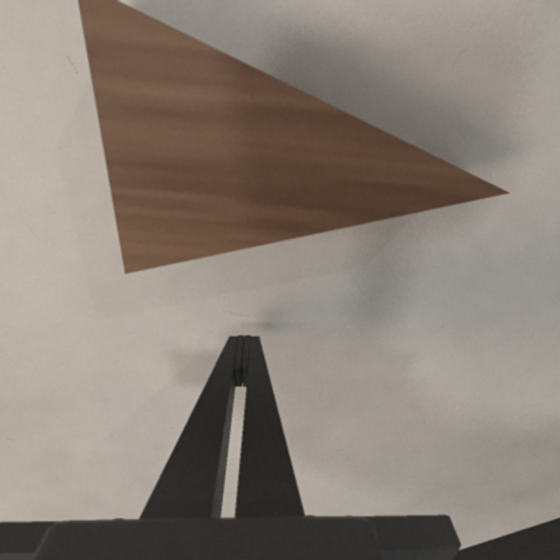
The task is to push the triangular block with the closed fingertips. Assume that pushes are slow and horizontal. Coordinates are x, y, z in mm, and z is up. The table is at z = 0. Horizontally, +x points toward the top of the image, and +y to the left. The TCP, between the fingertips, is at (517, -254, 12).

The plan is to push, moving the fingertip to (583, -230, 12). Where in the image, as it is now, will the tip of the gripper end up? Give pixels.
(145, 165)

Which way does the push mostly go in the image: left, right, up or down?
up

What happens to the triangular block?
It slides, and turns clockwise by about 35° (seen from above).
